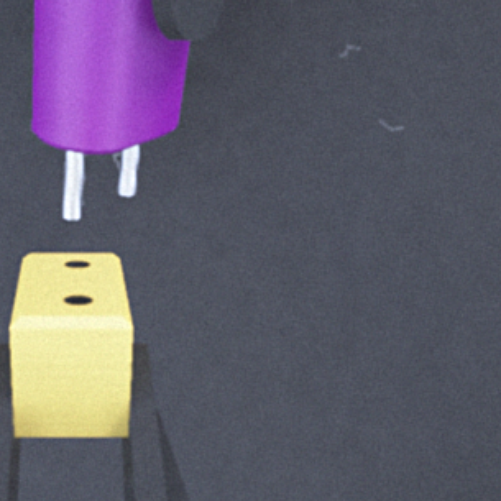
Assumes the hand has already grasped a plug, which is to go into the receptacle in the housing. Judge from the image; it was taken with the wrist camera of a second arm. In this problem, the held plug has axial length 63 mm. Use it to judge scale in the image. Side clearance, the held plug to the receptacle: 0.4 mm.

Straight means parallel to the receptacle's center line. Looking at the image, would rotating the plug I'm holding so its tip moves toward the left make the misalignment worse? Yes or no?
Yes

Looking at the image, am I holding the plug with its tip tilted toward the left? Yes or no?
Yes

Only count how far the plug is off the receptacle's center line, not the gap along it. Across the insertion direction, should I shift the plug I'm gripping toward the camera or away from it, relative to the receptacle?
I should shift it toward the camera.

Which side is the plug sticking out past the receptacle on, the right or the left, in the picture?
right

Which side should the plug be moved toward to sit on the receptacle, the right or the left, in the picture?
left

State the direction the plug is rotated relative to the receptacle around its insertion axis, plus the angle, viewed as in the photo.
clockwise, 42°

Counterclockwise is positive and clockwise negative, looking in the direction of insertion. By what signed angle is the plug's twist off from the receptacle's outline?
-42°

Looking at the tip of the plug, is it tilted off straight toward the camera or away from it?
Away
